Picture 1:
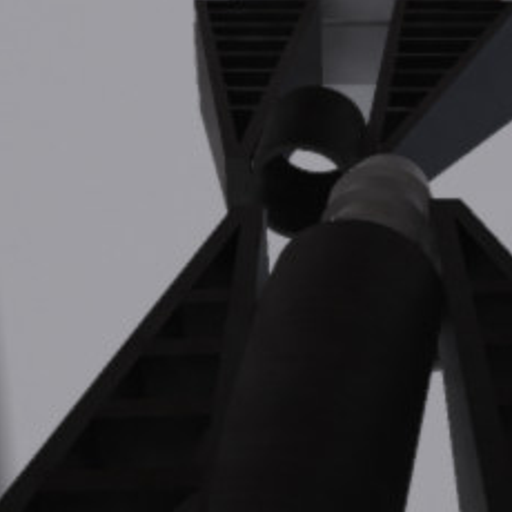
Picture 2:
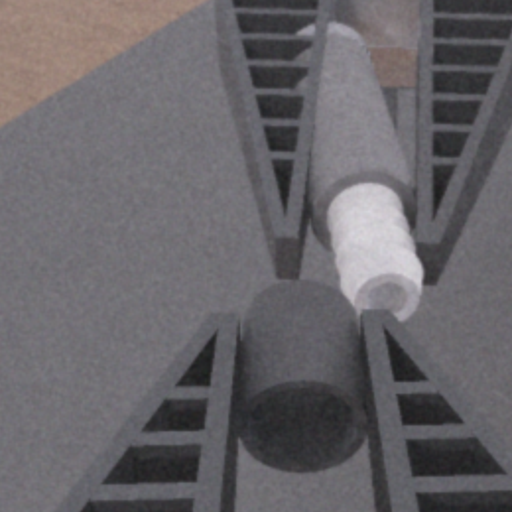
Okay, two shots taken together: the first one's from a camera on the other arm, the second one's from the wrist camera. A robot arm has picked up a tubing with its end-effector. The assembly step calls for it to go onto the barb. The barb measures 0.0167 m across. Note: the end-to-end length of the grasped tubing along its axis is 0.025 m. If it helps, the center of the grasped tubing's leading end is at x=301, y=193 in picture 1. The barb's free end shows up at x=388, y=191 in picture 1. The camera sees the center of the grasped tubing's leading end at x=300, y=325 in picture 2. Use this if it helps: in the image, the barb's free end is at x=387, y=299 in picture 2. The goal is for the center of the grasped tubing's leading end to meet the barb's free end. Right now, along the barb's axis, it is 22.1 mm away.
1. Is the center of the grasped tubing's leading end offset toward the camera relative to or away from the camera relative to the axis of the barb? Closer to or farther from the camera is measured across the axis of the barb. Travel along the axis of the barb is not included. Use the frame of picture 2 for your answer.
toward
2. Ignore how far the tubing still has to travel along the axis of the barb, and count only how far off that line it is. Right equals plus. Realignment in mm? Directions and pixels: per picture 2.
17 mm
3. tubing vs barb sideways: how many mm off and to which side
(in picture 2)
17 mm, left
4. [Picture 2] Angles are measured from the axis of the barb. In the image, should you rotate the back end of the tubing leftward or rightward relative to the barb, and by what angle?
Rightward, 5°
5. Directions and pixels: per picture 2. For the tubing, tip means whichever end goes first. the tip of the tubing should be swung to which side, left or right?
left
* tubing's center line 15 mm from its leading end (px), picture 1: x=310, y=155
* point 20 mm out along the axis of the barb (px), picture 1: x=405, y=136
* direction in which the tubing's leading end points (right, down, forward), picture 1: [-0.10, 0.51, -0.85]
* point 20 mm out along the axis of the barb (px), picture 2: x=404, y=366
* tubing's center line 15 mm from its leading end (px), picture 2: x=301, y=384
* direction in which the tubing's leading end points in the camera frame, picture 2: [-0.03, -0.66, 0.75]
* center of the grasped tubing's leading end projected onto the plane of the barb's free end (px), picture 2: x=288, y=251
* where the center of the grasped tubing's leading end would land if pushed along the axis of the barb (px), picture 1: x=273, y=256
